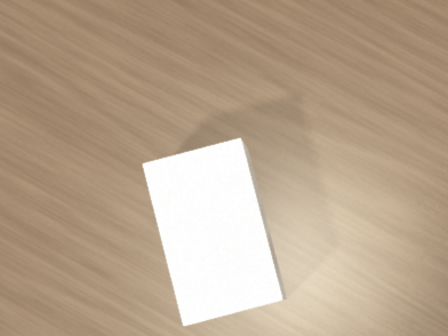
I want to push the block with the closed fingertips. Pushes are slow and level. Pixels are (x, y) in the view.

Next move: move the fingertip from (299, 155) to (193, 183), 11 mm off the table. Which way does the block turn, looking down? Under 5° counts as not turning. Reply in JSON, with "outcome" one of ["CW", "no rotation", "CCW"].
{"outcome": "CCW"}
